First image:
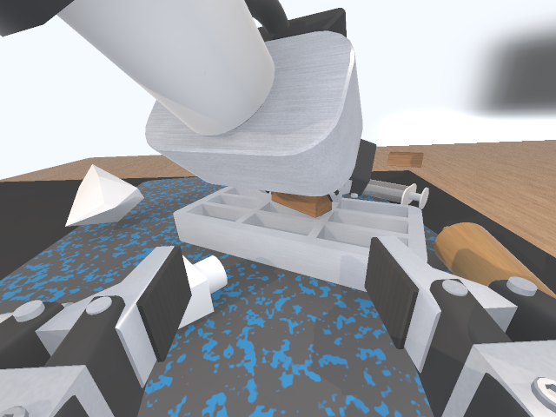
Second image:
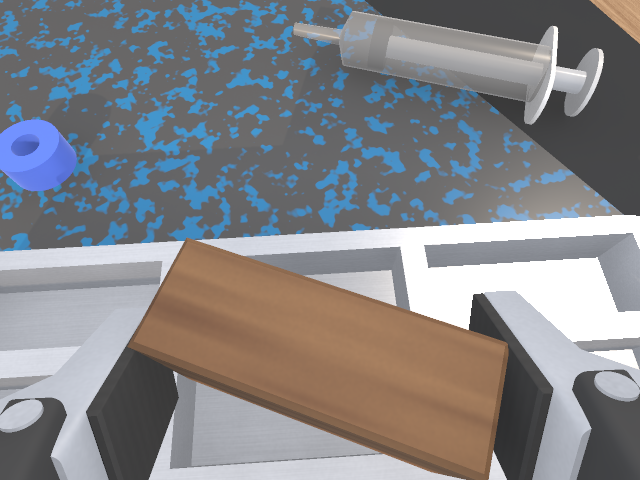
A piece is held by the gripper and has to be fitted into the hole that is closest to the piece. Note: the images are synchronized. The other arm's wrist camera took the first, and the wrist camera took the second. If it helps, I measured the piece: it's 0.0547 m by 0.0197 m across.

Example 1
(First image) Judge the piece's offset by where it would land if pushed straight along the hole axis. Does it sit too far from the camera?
Yes.

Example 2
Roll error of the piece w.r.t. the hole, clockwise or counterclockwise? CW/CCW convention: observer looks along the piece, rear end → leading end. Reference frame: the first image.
clockwise

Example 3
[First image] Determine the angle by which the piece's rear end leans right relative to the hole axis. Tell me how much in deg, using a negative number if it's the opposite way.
0

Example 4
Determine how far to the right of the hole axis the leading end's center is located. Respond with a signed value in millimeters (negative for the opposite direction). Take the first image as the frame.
6.6

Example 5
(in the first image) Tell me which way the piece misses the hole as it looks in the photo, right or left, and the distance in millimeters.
Right, 6.6 millimeters

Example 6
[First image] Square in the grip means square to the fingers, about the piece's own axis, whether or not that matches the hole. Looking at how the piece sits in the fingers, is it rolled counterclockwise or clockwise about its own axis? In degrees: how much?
clockwise, 22°
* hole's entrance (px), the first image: (292, 209)
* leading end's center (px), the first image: (299, 205)
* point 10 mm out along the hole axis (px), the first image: (291, 199)
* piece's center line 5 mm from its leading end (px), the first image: (299, 200)
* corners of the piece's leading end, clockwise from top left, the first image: (273, 201), (287, 196), (329, 211), (315, 217)
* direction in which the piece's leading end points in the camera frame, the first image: [0.06, 0.92, 0.39]
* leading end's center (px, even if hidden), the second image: (320, 378)
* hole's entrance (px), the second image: (299, 407)
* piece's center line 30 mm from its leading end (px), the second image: (318, 351)
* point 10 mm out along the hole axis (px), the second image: (297, 402)
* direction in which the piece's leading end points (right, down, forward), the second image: [0.01, 0.44, 0.90]
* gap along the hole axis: 2.4 mm
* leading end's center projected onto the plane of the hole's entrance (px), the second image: (320, 380)
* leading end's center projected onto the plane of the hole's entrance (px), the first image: (299, 208)

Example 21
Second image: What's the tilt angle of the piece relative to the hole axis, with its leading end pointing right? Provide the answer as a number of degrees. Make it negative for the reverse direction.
0
